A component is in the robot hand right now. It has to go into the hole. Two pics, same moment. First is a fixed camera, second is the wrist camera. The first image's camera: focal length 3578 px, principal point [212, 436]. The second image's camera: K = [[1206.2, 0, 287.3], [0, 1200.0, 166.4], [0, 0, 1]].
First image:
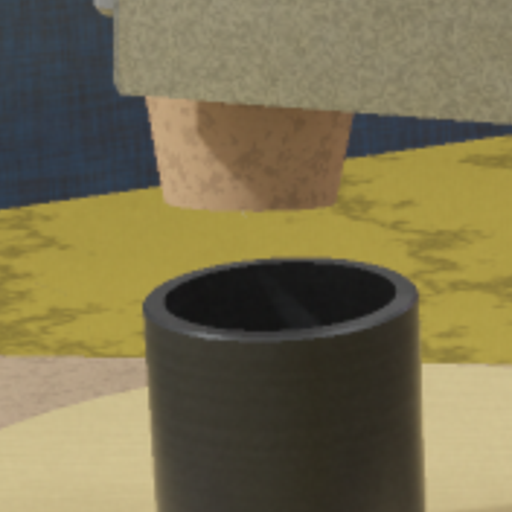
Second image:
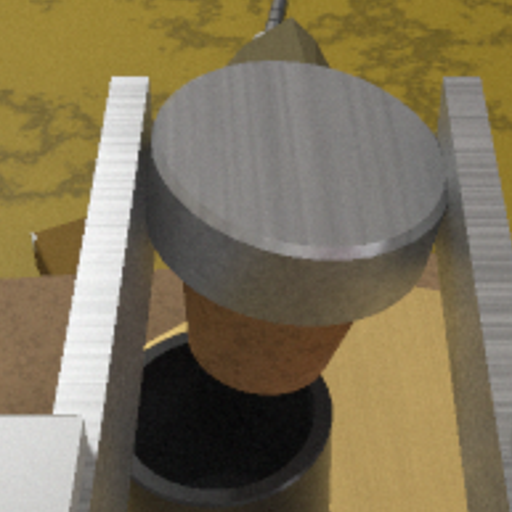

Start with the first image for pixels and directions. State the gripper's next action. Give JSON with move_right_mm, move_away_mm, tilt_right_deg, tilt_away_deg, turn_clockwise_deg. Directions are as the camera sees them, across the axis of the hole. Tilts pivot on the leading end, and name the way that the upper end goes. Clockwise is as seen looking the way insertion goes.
{"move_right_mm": 2.9, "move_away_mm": -7.1, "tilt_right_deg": -3, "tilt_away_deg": -9, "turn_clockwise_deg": 0}
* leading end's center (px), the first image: [250, 201]
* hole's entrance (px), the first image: [280, 295]
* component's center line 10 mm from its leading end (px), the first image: [250, 116]
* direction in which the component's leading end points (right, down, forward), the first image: [-0.01, 0.98, 0.18]
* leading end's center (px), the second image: [260, 336]
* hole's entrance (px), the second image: [218, 408]
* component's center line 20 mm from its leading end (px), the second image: [284, 234]
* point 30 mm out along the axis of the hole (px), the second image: [209, 255]
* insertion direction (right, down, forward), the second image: [0.00, 0.77, 0.64]
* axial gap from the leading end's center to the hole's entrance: 9.5 mm
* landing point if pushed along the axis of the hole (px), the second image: [261, 381]
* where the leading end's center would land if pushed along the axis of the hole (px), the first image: [254, 279]

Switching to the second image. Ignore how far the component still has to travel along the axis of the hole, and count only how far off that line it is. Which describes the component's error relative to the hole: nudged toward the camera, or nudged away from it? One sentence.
It's nudged away from the camera.

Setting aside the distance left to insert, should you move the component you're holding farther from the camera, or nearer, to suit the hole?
Nearer

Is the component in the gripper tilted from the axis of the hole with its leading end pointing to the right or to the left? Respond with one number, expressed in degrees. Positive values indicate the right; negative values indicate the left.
-10

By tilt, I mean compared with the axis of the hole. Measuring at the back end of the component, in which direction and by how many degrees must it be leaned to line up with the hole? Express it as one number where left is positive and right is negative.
+10°
